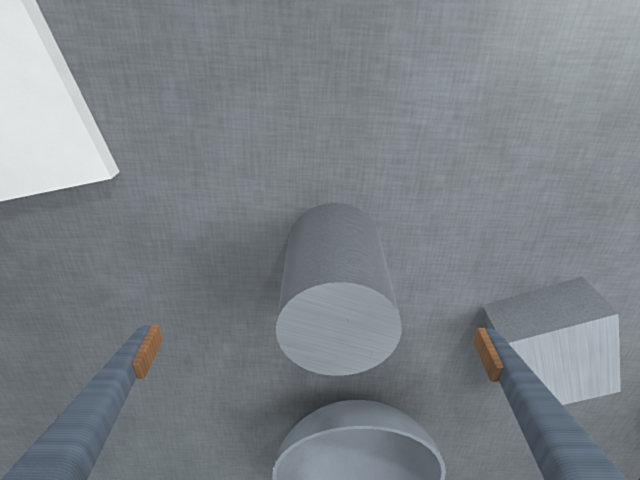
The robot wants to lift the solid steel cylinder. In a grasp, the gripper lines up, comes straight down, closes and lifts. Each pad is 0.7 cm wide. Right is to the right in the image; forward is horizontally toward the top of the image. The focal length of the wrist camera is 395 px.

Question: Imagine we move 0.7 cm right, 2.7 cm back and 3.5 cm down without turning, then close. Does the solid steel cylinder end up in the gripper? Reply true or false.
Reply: true
